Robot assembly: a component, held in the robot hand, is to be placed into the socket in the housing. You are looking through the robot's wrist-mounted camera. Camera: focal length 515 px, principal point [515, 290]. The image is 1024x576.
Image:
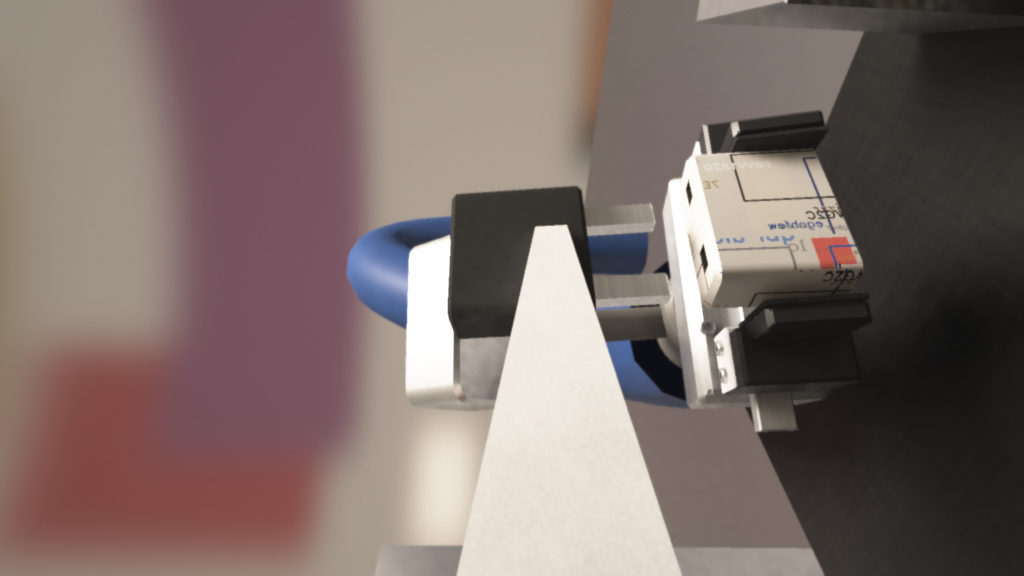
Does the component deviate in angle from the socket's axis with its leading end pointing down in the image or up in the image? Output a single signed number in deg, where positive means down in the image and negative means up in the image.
-1

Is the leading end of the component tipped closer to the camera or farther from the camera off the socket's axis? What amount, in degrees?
2 degrees farther

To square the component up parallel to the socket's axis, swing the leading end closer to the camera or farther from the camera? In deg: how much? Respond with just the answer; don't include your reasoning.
2 degrees closer

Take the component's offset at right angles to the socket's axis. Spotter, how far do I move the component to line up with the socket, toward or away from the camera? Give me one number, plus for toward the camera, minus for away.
-3.5 mm

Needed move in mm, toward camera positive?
-3.5 mm

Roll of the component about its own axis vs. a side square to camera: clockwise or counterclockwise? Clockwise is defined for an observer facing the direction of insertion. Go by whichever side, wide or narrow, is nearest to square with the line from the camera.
counterclockwise

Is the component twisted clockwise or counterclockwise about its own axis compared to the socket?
clockwise

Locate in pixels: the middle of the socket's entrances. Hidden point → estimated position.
[696, 224]

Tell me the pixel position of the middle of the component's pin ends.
[660, 251]

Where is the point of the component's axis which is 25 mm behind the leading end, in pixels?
[561, 257]

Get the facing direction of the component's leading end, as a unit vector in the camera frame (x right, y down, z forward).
[1.00, -0.06, -0.04]

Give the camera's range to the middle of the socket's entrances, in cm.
14.1 cm

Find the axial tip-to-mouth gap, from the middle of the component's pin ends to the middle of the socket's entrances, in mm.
9.9

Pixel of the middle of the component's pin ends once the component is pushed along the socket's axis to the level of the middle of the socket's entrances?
[700, 249]

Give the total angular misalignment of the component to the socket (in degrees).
3
